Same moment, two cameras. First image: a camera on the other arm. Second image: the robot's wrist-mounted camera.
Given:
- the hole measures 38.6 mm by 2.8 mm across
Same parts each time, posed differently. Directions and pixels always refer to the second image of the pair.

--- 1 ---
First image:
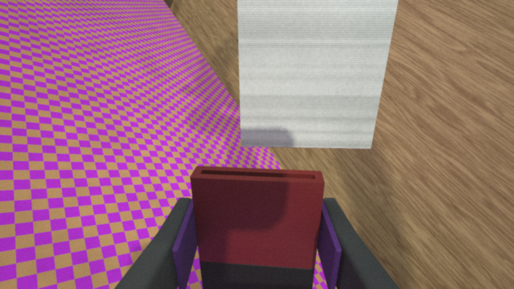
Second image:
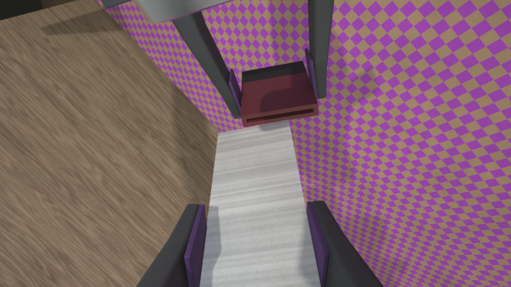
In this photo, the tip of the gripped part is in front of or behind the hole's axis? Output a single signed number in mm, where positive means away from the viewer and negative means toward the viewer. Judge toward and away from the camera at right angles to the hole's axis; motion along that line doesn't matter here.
-2.9
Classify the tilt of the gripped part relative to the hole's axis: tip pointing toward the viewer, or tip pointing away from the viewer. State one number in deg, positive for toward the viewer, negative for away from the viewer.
0
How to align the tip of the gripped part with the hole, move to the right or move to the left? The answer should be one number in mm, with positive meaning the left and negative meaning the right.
-15.1
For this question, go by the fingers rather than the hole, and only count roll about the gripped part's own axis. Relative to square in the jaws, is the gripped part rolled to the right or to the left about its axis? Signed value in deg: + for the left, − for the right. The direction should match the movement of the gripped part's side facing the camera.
12
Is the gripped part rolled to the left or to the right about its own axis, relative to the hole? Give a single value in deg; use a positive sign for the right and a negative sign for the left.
-2

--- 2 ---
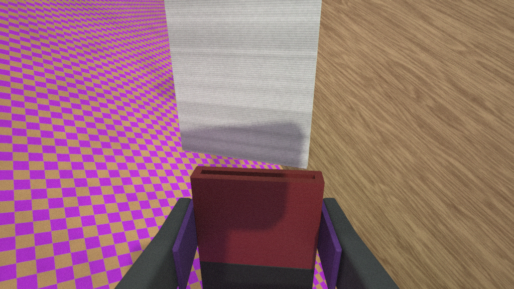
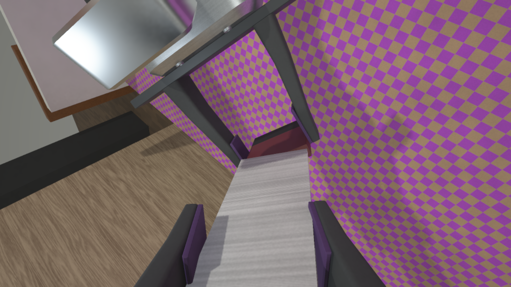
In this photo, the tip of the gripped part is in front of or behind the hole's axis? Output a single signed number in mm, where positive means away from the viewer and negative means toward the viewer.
-9.5
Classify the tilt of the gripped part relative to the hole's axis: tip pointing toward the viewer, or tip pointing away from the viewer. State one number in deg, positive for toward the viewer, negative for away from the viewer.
0
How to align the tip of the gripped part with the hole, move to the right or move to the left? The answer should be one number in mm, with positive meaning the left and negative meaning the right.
-2.0
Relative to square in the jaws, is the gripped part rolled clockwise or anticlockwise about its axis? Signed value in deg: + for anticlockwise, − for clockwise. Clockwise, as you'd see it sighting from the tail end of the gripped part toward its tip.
13
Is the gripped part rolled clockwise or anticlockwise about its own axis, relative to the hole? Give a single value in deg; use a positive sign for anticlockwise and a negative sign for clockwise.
-13

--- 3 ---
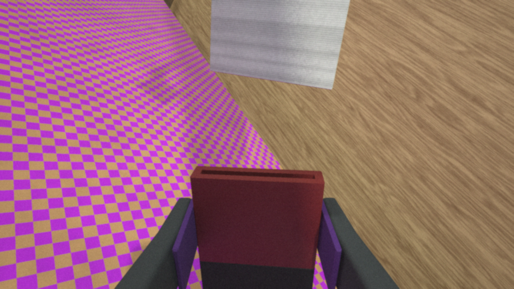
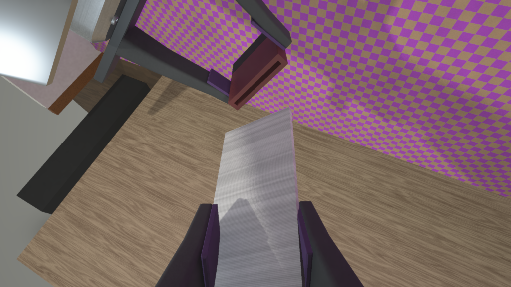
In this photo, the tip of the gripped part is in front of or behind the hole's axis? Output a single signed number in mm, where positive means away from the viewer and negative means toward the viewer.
4.1
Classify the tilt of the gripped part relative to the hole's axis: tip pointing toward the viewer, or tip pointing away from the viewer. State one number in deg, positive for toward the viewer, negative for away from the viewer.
5
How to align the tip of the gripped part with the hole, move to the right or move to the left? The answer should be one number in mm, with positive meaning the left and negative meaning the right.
0.0
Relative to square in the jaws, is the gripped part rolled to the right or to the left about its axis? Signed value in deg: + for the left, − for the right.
30
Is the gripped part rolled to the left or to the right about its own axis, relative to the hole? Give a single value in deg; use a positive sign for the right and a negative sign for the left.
17

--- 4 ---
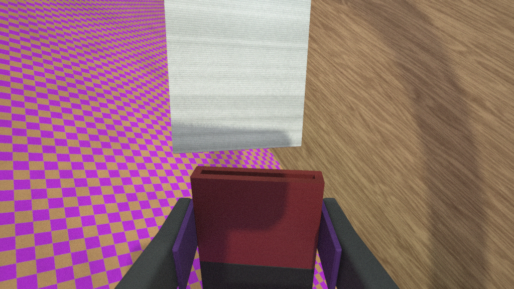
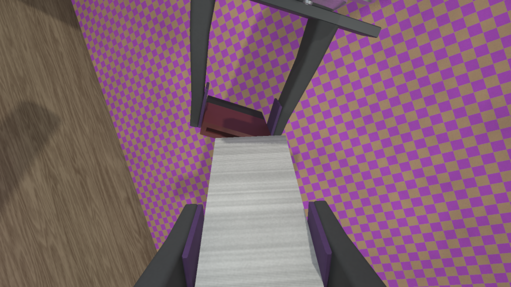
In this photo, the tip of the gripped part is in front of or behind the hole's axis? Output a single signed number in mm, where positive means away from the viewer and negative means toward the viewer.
-4.6
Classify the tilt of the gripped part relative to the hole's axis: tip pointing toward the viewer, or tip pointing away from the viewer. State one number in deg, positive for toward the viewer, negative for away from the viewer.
8
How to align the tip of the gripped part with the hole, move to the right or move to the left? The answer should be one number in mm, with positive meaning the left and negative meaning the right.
7.2
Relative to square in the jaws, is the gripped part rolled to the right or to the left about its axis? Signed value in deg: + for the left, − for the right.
0
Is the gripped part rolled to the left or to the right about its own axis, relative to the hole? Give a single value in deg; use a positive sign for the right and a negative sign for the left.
-22
